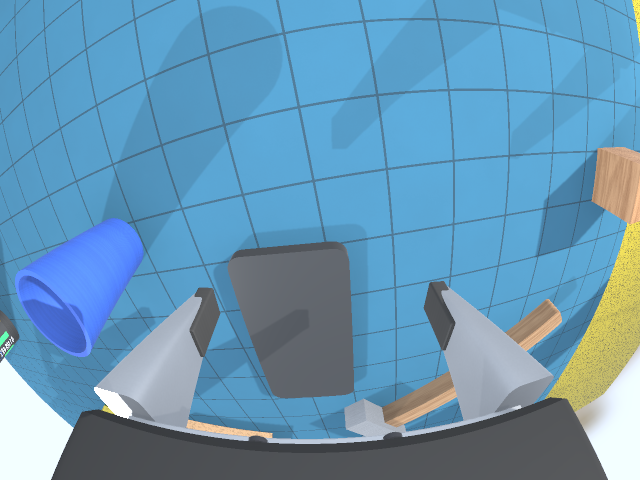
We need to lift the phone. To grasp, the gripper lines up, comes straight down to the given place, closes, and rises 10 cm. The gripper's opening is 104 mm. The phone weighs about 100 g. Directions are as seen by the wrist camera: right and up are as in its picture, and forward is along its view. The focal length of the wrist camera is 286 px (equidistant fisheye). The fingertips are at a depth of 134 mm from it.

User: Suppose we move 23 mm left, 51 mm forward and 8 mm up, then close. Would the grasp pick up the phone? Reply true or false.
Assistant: true

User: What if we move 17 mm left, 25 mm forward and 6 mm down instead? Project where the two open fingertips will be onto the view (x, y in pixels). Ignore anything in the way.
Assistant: [206, 300] and [383, 297]

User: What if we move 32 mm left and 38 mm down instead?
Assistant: [171, 362] and [361, 369]

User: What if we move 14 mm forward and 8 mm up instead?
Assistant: [225, 282] and [417, 276]

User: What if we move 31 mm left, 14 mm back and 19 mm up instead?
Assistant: [149, 264] and [371, 260]
